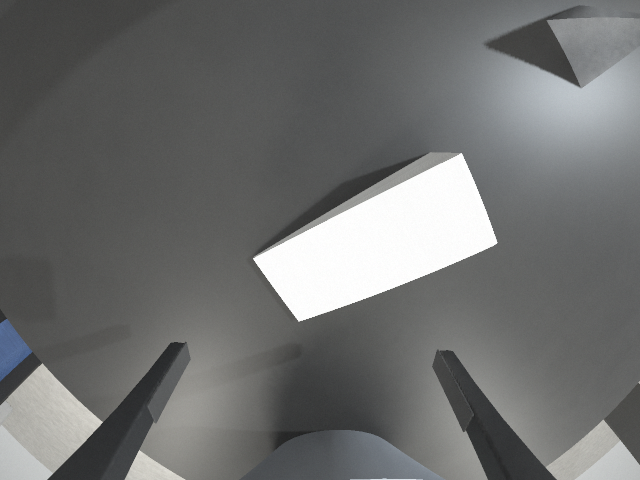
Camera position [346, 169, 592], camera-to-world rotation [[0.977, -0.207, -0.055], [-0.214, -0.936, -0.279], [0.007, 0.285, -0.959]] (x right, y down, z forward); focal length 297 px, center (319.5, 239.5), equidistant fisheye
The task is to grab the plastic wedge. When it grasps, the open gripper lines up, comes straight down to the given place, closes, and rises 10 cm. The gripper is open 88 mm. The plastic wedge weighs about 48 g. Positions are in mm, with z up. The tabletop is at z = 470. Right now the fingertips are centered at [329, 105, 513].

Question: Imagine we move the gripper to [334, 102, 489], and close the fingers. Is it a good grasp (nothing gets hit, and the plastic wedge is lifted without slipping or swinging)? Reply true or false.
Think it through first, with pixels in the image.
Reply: Open fingertips: [221, 321] and [427, 326]
Their height above the table: 19 mm
Way in: clear.
Between the pads: nothing. They close 10 mm short of it.
Answer: false

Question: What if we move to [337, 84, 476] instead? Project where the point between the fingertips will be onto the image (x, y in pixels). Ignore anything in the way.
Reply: [338, 341]

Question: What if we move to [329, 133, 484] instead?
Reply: [296, 258]

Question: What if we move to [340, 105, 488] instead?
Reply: [339, 318]

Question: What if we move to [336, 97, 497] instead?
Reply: [333, 348]

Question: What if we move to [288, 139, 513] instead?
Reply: [165, 293]

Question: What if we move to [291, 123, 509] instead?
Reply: [195, 328]

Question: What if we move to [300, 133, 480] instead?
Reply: [230, 266]
